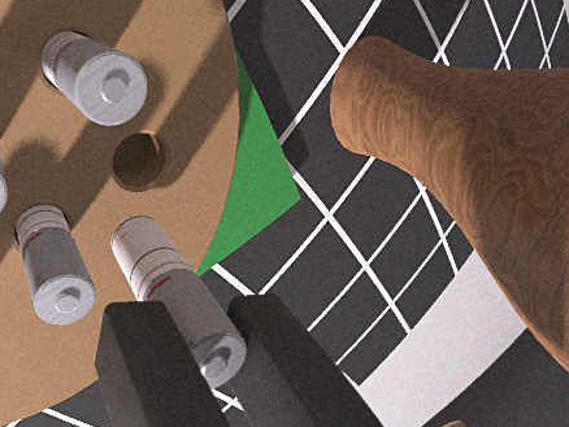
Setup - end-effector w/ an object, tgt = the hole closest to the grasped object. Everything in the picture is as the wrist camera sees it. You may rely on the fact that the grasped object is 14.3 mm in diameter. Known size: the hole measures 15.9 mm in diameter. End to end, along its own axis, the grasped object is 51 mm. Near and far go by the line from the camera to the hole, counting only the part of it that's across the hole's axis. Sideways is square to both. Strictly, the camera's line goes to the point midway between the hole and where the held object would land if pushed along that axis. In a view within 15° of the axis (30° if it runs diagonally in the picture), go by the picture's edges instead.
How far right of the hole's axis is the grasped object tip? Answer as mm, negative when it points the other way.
-13.9
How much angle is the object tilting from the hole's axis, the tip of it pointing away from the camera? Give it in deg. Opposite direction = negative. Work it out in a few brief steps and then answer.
Tip at (136, 239)
50 mm back along its center line: (212, 364)
If it were straight, that would be at (218, 371)
The difference has a component of 9.1 px closer to the camera
At about 3.17 px/mm, that's 9.1 / 3.17 = 2.9 mm
Its back end leans asin(2.9 / 50) = 3° that way, so its tip points farther from the camera
So: 3
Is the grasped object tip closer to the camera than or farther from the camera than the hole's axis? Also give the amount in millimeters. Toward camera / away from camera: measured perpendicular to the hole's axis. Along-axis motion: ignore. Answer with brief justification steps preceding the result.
Tip at (136, 239), hole at (141, 161)
Gap along the axis ≈ 12.2 mm
Pushed straight in, it lands at (122, 218)
Its miss has a component of 32.1 px farther from the camera
Scale that way ≈ 3.09 px/mm
Offset = 32.1 / 3.09 = 10.4 mm
So: farther, 10.4 mm
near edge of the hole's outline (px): (124, 141)
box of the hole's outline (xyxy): [113, 134, 167, 188]
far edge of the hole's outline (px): (156, 181)
